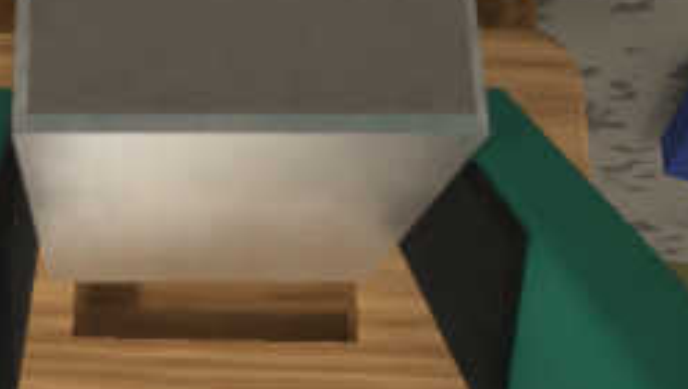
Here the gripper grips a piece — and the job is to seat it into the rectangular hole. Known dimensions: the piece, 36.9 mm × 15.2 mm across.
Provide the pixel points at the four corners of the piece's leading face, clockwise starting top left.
[62, 171], [345, 171], [352, 274], [60, 274]
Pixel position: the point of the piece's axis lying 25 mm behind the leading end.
[221, 153]
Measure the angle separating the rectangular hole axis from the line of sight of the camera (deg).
13.7°
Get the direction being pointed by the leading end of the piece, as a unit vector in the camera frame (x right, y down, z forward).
[0.00, 0.33, 0.95]
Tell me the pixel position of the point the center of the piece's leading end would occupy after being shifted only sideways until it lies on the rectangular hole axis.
[208, 223]
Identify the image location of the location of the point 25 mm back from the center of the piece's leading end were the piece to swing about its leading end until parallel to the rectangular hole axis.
[197, 152]
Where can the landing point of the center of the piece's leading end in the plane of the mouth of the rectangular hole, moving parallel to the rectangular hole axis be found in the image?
[210, 276]
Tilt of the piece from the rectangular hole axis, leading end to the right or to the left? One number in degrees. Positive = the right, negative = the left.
-5.5
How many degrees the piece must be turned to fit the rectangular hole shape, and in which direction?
2.1° clockwise
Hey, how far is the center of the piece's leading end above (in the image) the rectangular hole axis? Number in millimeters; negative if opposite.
0
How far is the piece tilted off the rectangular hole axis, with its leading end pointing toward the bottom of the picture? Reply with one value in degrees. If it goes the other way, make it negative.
-0.3
